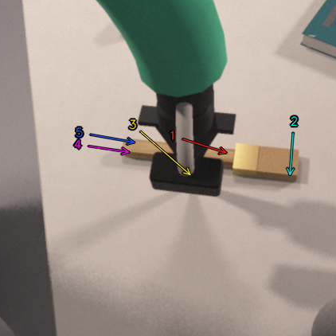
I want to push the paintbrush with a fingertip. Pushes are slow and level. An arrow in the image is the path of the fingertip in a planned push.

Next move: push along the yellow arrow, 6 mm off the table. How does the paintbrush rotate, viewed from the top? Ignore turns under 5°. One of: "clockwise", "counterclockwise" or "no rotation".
counterclockwise
